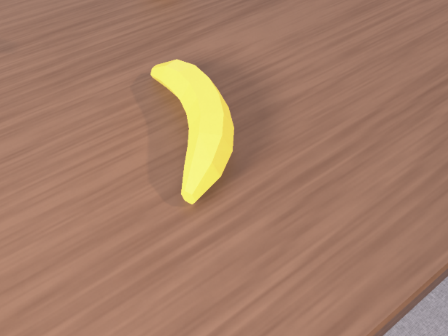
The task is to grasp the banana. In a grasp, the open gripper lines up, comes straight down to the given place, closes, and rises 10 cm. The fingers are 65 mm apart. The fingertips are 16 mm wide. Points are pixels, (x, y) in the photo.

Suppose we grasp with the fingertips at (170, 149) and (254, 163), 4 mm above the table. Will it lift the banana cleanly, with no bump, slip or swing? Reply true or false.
true
